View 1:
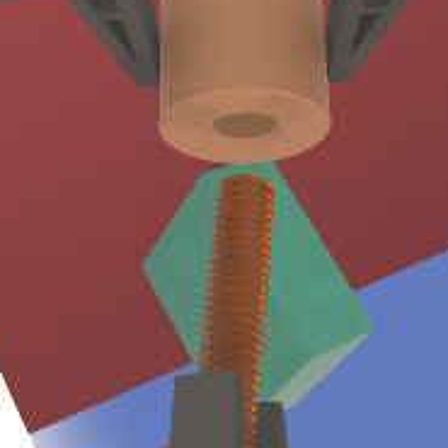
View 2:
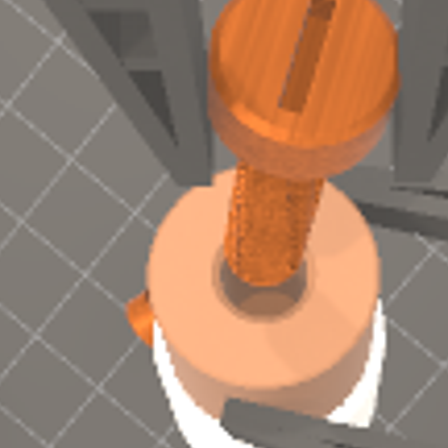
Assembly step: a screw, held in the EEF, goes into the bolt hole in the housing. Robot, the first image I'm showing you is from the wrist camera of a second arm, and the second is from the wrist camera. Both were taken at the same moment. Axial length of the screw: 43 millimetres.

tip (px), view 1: (246, 186)
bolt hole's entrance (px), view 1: (245, 130)
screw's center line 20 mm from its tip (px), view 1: (233, 329)
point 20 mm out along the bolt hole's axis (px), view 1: (248, 268)
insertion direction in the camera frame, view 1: [-0.04, -0.88, 0.48]
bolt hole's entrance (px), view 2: (263, 272)
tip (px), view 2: (263, 250)
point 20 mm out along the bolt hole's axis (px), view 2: (258, 215)
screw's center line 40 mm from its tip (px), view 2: (303, 70)
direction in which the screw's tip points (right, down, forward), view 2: [-0.13, 0.39, 0.91]
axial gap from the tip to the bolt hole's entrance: 8.6 mm
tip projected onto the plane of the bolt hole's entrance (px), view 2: (265, 273)
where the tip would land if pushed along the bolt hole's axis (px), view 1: (245, 129)
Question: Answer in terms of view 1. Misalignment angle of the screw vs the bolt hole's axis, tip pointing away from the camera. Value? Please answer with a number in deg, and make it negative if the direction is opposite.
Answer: +4
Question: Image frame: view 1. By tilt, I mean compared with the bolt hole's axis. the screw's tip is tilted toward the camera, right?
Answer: no
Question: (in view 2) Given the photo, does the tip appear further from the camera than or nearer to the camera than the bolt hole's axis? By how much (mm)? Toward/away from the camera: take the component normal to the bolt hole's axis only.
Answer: nearer, 0.1 mm
